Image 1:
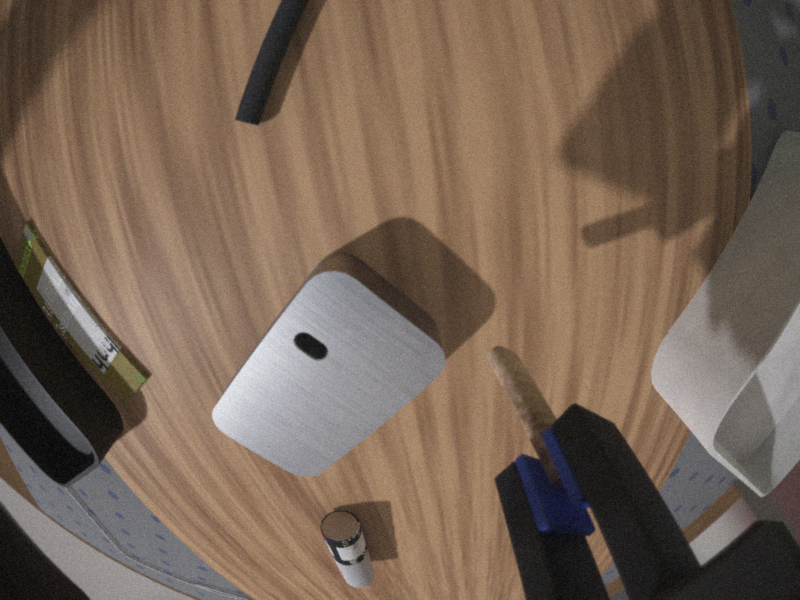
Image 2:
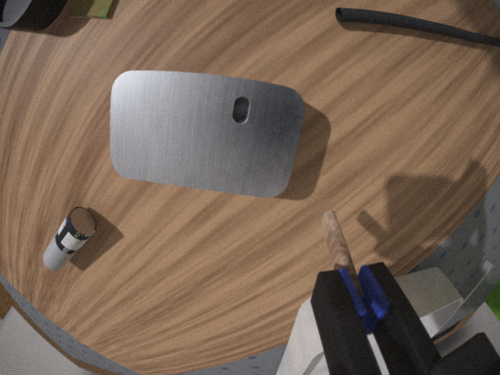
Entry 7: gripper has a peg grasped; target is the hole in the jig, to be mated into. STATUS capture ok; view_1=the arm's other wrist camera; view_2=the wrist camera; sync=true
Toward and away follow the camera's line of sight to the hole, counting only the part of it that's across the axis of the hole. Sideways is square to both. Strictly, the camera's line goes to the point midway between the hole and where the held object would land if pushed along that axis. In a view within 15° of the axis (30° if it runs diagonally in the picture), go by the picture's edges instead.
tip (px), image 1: (502, 356)
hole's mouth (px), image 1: (311, 346)
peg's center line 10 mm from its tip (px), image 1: (522, 390)
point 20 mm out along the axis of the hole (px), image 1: (293, 396)
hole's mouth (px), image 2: (240, 110)
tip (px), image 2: (328, 219)
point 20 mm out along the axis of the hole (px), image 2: (239, 115)
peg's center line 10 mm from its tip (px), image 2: (335, 241)
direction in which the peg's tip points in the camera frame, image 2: [0.02, -0.58, 0.81]
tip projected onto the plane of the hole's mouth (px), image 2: (314, 198)
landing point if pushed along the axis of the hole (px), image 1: (484, 321)

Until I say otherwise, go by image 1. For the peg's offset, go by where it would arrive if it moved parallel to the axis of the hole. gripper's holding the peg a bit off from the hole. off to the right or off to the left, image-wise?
to the right

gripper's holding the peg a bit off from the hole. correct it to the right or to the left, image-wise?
to the left

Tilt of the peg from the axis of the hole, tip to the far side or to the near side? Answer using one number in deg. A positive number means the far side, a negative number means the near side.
-8.9

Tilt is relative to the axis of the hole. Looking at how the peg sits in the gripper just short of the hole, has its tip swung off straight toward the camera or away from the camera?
Its tip has swung 8.9° toward the camera.

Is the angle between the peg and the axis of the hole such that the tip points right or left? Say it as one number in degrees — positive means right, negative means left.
-7.9

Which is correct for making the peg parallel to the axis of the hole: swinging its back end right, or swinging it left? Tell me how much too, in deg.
7.9° left

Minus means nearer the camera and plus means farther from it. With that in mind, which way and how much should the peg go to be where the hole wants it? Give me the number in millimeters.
+5.4 mm

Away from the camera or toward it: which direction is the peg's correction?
Away from the camera.

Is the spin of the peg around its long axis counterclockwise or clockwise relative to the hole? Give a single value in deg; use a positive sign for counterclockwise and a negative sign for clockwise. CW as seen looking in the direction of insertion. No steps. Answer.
10.5

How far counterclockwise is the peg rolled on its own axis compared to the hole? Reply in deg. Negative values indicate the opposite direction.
10.5
